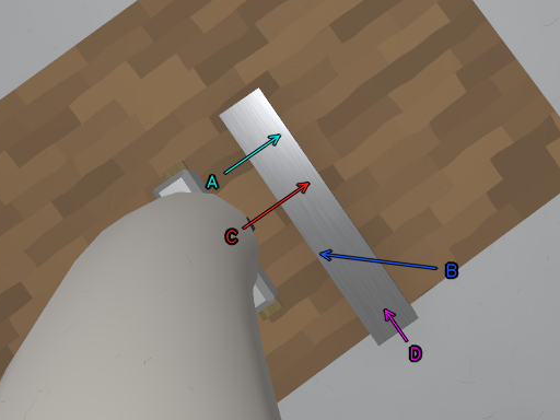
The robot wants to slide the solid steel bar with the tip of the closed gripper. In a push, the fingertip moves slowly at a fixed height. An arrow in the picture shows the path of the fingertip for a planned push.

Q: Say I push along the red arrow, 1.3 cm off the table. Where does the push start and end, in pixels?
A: From (243, 228) to (307, 183)

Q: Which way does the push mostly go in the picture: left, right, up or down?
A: right

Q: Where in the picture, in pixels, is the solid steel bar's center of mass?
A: (318, 215)

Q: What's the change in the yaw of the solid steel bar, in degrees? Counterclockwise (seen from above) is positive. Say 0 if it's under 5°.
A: -17
